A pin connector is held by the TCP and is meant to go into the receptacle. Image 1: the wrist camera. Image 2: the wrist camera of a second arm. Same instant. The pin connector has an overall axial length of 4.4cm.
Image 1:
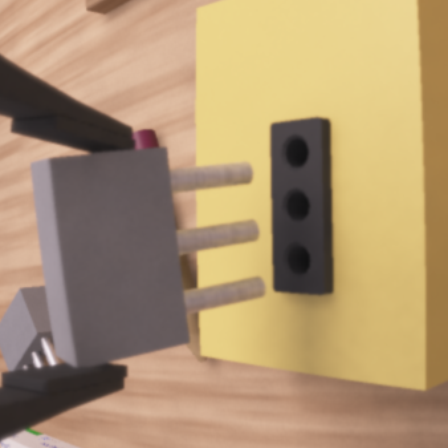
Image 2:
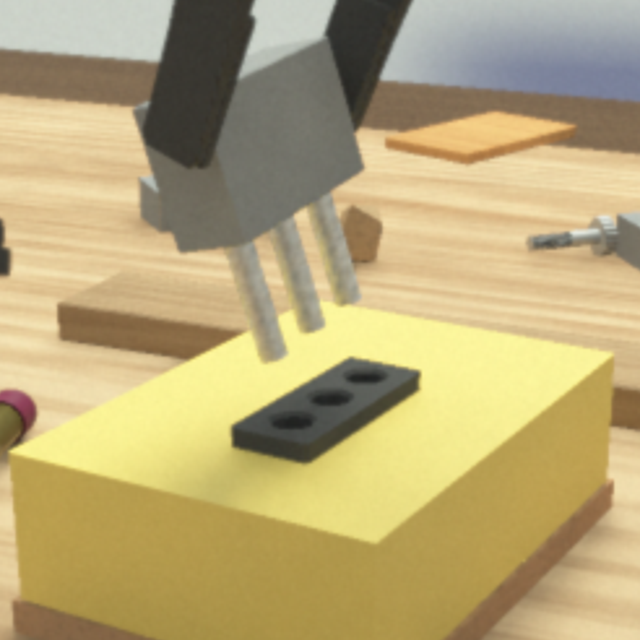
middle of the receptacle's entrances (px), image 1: [296, 206]
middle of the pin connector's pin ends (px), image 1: [253, 230]
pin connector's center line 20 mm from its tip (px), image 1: [167, 244]
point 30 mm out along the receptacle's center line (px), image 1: [195, 206]
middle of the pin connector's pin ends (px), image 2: [312, 328]
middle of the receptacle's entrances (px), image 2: [330, 397]
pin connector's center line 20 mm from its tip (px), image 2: [277, 214]
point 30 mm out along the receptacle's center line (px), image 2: [328, 226]
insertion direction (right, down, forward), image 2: [-0.02, 0.94, 0.34]
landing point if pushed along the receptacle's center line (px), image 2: [313, 406]
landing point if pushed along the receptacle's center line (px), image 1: [295, 228]
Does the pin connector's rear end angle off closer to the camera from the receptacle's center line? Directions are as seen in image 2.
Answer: no
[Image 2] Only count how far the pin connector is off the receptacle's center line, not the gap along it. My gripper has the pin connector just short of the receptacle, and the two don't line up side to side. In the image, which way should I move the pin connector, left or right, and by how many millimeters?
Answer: Right, 2.8 mm
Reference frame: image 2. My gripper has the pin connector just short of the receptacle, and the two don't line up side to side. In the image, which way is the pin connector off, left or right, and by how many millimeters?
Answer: Left, 2.8 mm
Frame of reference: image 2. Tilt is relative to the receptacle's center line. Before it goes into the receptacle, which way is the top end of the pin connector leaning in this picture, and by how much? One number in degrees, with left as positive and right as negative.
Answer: 16°
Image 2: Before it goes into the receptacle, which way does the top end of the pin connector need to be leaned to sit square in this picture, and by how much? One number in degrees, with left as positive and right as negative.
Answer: -16°
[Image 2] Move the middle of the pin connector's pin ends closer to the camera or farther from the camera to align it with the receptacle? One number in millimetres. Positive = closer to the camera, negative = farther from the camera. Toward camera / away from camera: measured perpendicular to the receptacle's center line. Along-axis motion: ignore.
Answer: -4.1
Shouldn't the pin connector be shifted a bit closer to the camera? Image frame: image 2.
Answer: No
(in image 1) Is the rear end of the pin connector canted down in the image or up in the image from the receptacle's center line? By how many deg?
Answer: 6° down
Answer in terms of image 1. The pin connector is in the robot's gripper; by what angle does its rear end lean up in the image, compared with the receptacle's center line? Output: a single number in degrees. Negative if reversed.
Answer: -6
